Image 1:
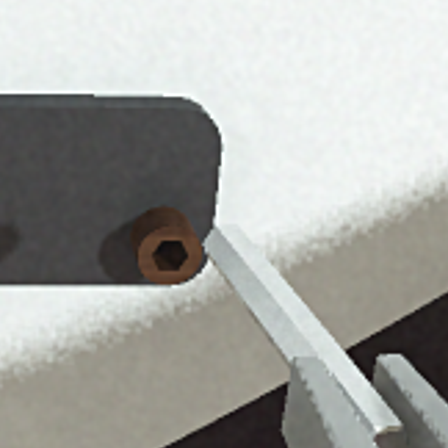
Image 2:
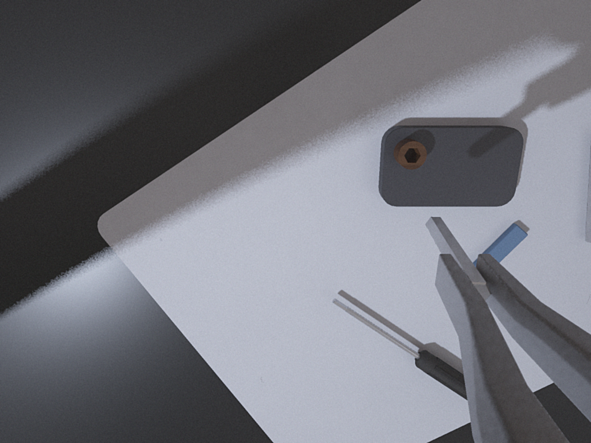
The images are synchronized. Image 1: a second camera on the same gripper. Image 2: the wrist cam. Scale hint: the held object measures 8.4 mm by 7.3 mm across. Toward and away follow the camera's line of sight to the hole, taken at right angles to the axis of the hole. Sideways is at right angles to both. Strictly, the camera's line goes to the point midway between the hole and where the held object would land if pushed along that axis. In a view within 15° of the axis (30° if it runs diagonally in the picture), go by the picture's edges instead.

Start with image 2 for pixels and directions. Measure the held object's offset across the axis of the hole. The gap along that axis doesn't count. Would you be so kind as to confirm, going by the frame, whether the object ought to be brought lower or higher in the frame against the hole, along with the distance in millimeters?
Higher, 23.5 mm
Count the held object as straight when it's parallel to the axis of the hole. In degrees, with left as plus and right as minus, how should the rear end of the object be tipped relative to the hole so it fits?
-6°
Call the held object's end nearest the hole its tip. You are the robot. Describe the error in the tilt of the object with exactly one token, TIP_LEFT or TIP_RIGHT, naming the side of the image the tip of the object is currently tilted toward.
TIP_RIGHT
